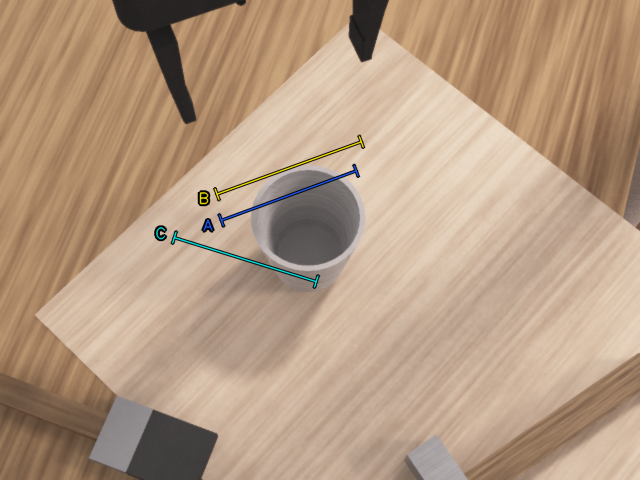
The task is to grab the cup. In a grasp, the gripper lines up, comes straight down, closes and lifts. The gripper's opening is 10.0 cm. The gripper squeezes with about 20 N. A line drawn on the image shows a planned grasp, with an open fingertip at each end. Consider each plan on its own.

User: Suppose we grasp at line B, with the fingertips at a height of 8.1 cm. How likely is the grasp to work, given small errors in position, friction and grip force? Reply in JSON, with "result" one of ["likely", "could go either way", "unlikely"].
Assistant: {"result": "unlikely"}

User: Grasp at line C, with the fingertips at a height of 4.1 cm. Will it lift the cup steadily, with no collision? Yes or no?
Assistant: No
